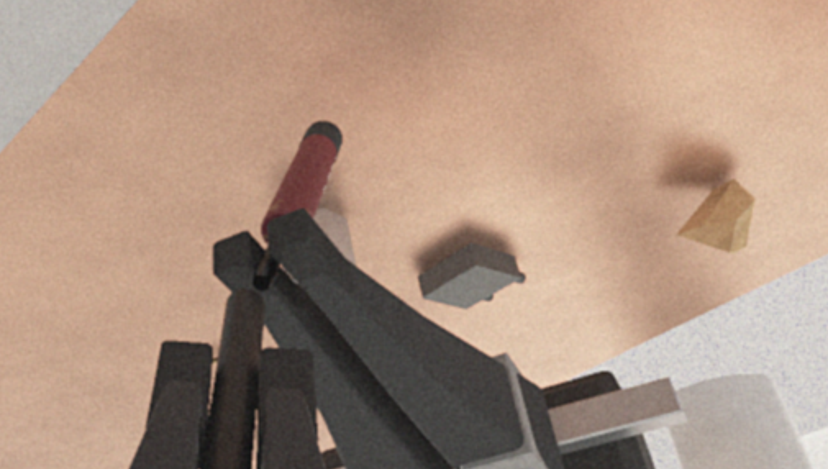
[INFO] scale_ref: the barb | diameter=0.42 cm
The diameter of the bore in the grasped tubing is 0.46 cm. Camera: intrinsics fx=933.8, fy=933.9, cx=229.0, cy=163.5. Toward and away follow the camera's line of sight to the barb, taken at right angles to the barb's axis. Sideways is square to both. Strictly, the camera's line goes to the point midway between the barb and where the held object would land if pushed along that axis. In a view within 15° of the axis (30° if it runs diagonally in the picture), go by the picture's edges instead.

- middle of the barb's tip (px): (261, 283)
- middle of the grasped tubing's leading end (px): (245, 304)
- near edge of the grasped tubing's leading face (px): (252, 289)
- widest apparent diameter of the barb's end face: 18 px
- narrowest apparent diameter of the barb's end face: 16 px
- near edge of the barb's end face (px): (264, 275)
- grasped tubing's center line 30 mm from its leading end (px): (232, 416)
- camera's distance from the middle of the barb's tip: 16.7 cm
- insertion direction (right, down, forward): [0.23, -0.34, 0.91]
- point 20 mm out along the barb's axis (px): (236, 341)
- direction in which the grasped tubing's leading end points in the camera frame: [0.08, -0.40, 0.91]
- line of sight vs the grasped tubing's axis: 33°
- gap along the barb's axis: 4.6 mm
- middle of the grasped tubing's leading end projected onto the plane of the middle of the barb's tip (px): (251, 292)
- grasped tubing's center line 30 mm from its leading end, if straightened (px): (201, 404)
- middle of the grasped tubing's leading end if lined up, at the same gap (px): (255, 295)
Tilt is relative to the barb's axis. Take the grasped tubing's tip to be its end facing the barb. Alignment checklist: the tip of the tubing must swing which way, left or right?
right
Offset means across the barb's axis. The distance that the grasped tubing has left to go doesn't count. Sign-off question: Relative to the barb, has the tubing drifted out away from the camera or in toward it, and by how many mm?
Out away from the camera, 2.6 mm
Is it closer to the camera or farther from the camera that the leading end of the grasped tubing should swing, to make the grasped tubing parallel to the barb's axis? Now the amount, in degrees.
0°
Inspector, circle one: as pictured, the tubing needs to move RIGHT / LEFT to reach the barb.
Right
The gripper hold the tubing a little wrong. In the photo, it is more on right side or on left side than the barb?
Left side
